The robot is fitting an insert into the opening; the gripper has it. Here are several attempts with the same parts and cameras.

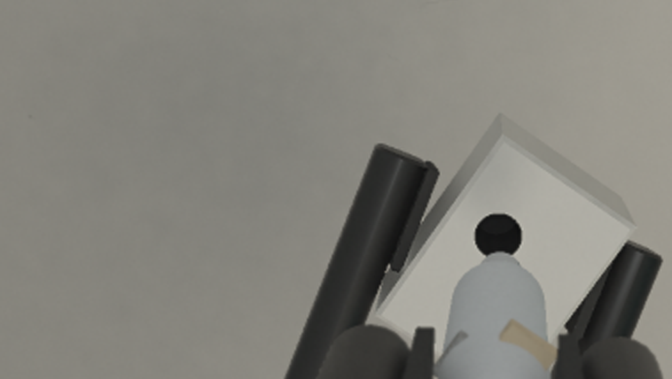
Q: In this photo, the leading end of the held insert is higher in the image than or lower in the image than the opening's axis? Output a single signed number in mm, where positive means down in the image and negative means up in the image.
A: +2.1
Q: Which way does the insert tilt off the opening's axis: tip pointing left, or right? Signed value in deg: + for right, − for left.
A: +2
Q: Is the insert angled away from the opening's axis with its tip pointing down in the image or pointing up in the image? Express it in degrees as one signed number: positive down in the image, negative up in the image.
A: 0
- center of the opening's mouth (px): (498, 236)

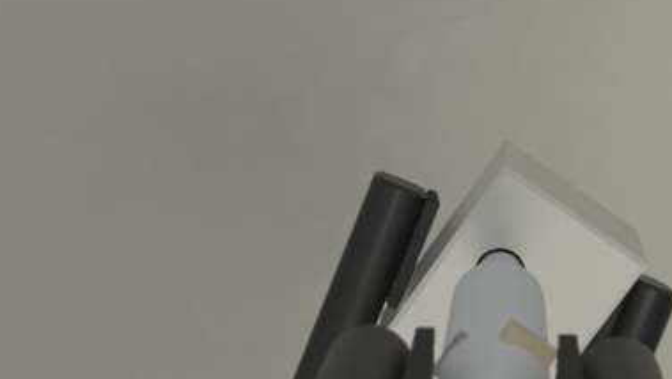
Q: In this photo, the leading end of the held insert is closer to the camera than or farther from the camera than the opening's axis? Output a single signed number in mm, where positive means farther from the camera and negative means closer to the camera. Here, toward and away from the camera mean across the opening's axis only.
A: 0.0
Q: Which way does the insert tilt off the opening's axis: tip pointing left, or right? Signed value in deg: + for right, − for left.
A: 0
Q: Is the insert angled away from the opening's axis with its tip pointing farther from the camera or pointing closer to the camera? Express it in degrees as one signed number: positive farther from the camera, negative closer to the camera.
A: 0
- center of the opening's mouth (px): (500, 272)

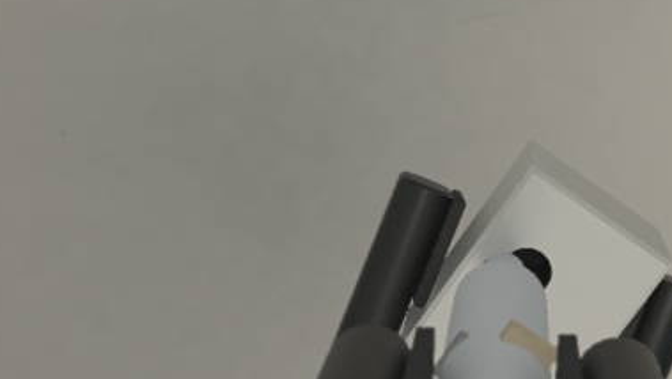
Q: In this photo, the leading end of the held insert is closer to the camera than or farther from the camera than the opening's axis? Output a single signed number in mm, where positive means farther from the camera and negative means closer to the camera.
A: -0.2
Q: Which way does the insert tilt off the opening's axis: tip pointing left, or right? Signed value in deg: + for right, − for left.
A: 0
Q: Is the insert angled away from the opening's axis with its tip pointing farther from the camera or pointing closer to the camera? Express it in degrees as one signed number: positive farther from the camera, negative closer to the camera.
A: 0
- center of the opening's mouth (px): (526, 272)

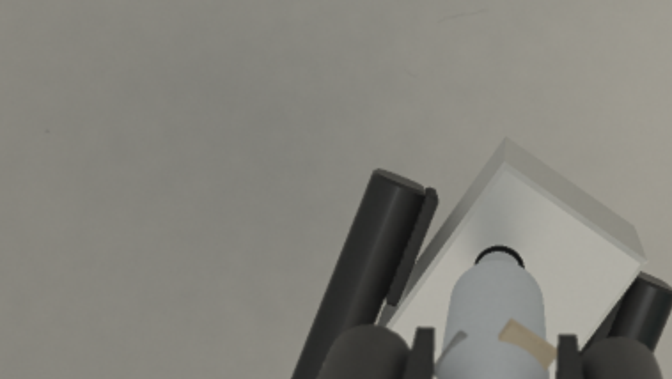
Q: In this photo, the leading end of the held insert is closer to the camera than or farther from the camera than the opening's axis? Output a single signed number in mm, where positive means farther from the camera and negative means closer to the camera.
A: +0.4
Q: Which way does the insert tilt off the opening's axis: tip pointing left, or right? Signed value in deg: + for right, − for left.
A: 0
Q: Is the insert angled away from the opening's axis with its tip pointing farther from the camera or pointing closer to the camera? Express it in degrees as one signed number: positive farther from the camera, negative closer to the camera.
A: 0
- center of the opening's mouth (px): (499, 270)

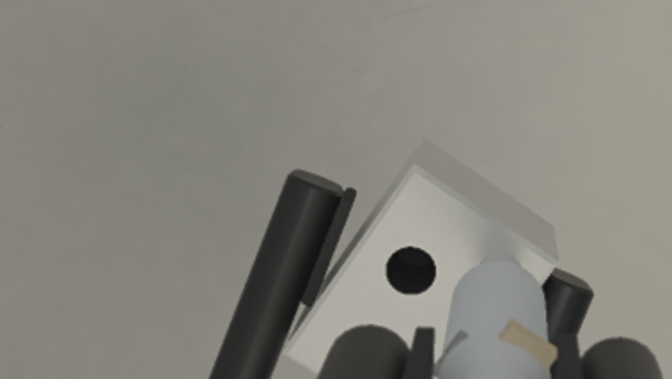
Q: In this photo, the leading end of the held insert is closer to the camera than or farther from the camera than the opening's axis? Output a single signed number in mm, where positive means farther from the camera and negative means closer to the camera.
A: -2.1
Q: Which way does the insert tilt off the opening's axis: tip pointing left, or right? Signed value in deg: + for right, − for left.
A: +1
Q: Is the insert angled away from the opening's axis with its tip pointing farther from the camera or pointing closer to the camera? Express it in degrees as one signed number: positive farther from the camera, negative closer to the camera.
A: 0
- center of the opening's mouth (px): (410, 271)

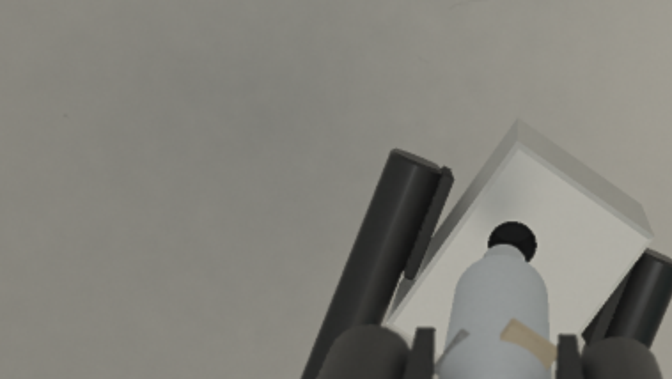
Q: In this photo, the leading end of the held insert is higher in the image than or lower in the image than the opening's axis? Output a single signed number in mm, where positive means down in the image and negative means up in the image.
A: +0.7
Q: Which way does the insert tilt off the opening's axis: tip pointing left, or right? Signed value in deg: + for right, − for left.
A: 0
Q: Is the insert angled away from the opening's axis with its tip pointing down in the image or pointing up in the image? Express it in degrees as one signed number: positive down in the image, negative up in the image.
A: -1
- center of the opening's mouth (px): (512, 245)

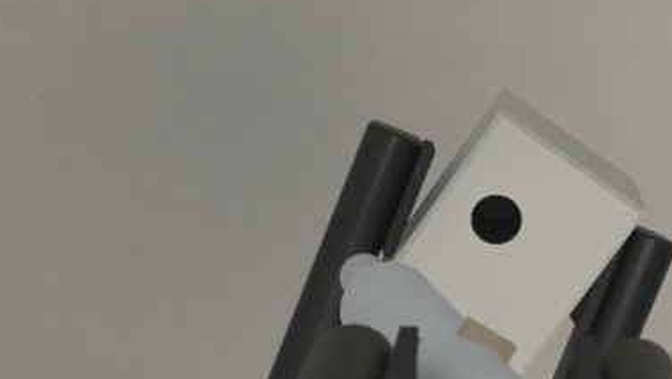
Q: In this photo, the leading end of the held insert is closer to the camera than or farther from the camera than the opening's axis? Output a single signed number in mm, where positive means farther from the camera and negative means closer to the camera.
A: +11.8
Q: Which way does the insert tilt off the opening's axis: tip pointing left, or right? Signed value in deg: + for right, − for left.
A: -18
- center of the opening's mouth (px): (496, 219)
